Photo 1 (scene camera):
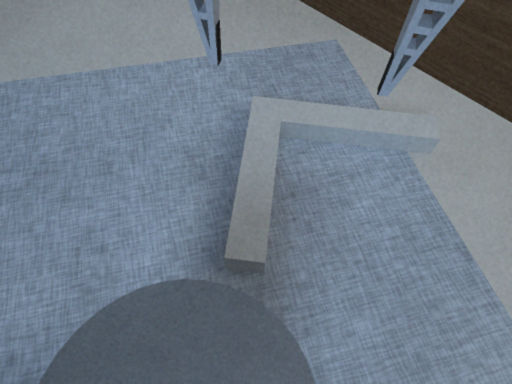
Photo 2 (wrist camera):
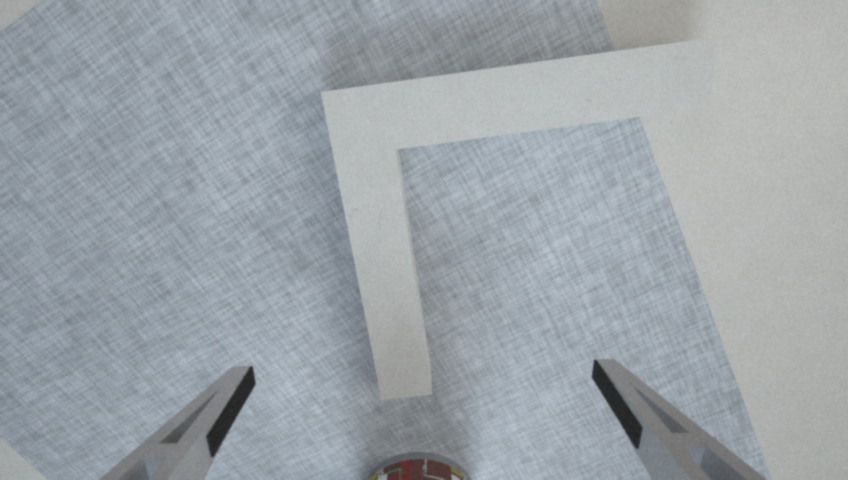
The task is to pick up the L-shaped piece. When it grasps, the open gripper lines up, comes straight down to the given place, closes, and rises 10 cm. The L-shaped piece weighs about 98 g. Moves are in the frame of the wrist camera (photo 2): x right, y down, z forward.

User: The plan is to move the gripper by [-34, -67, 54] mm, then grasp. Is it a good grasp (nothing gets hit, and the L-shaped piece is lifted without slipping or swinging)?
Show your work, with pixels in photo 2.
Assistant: Open fingertips: [223, 149] and [442, 145]
Their height above the table: 22 mm
Way in: clear.
Between the pads: nothing. They close 5 mm short of it.
Answer: No

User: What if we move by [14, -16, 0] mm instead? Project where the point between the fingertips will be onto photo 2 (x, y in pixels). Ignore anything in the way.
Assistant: [482, 307]

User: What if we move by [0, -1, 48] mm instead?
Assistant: [423, 327]
